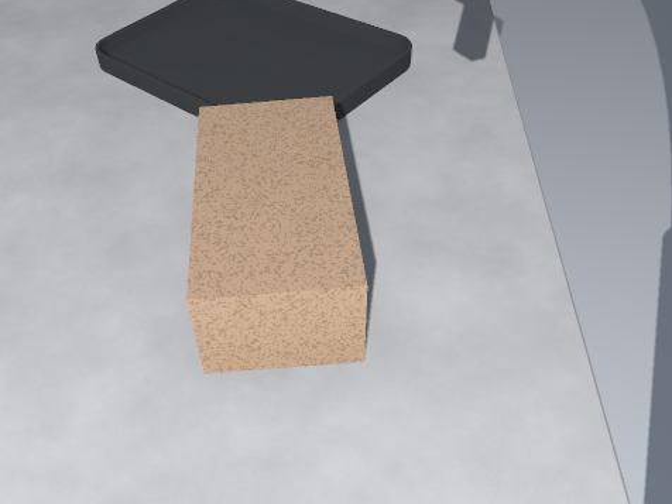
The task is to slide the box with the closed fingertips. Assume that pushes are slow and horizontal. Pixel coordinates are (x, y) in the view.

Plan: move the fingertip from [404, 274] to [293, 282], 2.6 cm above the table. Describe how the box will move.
It slides, and turns clockwise by about 20° (seen from above).

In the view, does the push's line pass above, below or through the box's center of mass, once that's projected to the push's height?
Below it

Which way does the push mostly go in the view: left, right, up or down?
left
